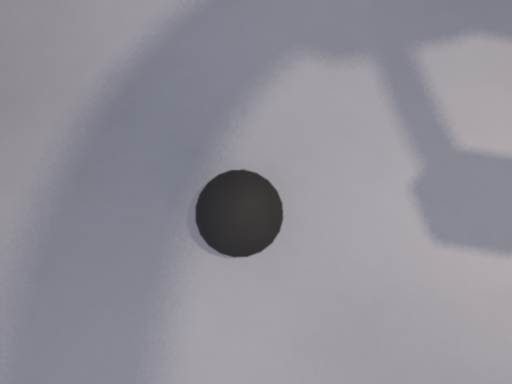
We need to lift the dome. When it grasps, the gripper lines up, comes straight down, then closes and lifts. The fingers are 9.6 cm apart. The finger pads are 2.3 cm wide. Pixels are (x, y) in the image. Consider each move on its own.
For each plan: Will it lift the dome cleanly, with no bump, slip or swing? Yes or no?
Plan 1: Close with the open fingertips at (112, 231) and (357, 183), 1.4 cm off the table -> No
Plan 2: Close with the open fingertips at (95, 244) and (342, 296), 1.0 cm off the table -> No
